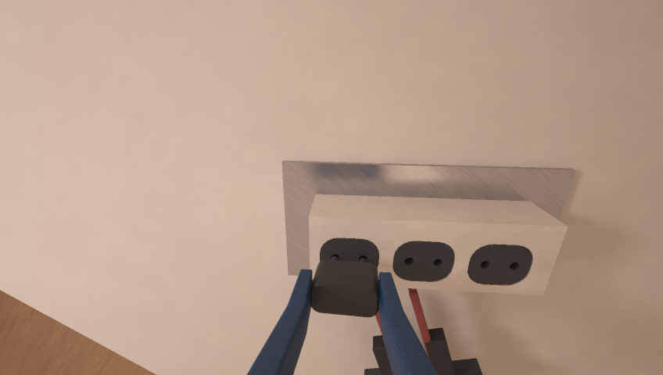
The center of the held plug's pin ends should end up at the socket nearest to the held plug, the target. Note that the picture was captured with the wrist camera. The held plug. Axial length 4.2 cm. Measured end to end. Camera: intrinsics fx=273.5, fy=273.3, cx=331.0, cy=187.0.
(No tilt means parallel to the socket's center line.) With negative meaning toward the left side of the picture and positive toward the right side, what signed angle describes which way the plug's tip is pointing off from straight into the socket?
+3.6°
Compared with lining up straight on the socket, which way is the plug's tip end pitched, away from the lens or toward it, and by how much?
Away from the lens, 4.3°
